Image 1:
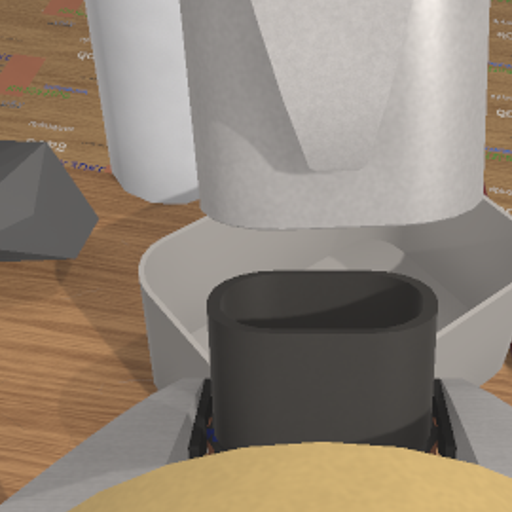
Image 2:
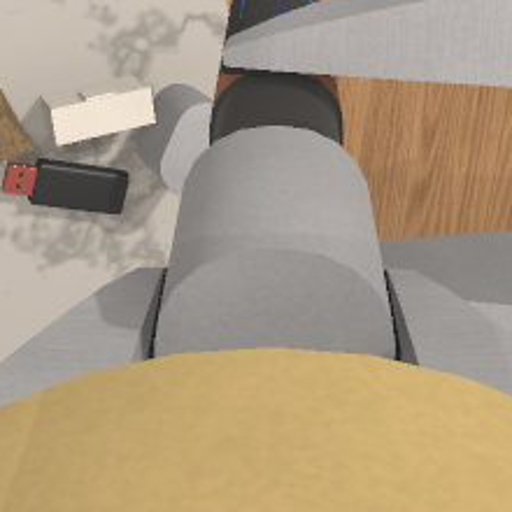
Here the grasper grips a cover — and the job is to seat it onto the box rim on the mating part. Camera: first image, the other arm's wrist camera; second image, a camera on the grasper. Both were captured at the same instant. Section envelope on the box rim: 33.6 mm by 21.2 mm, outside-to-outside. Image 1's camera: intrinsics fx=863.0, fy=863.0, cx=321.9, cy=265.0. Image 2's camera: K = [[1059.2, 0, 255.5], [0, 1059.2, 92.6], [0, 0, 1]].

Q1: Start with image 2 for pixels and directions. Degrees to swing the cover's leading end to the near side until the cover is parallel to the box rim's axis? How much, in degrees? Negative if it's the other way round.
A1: -2
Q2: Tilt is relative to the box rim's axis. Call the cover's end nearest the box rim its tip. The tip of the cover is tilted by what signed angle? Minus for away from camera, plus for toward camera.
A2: +2°
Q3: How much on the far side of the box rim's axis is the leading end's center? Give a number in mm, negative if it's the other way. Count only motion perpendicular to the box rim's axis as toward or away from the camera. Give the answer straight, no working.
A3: -2.6
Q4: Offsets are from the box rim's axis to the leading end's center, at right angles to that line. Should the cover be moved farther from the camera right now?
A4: Yes
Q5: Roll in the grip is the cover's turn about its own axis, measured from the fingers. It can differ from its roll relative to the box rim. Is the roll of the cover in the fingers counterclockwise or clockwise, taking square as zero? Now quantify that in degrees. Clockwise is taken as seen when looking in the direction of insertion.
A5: 0°
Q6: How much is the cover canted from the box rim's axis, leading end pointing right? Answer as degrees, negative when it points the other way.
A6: 0
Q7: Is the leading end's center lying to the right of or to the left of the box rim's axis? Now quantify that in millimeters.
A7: 0.1 mm left
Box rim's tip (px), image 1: [322, 299]
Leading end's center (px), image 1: [340, 195]
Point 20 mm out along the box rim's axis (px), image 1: [322, 167]
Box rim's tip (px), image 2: [275, 219]
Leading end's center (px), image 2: [275, 251]
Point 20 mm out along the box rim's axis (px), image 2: [275, 281]
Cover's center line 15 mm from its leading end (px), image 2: [274, 310]
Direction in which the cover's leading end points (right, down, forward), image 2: [0.02, -0.36, 0.93]
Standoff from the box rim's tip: 16.0 mm
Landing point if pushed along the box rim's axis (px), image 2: [275, 204]
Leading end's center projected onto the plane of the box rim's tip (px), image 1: [339, 299]
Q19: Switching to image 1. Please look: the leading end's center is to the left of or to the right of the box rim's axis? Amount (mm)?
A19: 2.6 mm right
